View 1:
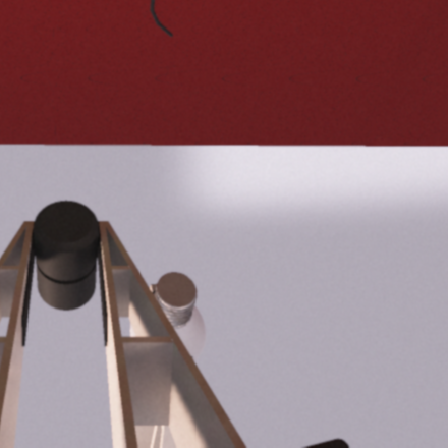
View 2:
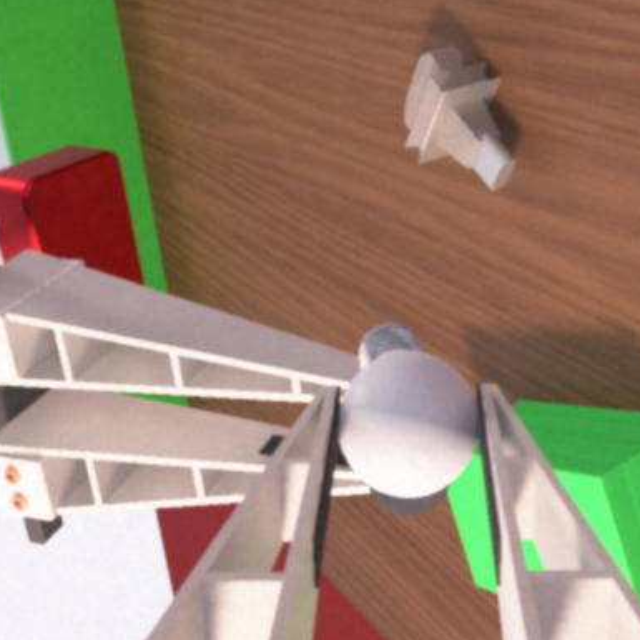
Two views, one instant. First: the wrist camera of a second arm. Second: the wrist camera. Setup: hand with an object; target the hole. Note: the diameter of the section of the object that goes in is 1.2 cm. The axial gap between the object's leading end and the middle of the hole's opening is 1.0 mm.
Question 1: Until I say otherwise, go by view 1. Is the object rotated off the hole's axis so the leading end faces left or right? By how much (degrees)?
0°
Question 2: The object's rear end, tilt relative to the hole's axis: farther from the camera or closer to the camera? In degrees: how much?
Farther, 4°
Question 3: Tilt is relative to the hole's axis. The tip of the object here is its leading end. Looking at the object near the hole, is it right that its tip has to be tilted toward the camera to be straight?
No
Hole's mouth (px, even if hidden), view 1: (66, 284)
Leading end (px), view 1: (176, 289)
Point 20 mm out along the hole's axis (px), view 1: (66, 321)
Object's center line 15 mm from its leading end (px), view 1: (171, 314)
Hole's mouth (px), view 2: (409, 482)
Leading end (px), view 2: (389, 348)
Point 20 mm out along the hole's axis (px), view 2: (418, 549)
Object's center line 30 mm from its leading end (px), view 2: (411, 434)
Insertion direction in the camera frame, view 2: [-0.09, -0.32, 0.94]
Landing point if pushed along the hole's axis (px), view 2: (388, 346)
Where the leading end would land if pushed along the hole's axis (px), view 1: (177, 287)
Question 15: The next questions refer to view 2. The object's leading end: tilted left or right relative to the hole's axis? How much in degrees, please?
Left, 4°
